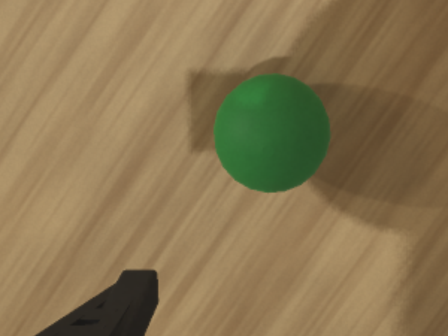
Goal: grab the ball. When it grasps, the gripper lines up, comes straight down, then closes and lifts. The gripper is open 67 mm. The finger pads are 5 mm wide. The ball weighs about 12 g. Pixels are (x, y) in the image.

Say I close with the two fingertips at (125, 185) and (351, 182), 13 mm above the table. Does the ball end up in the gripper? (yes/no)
no
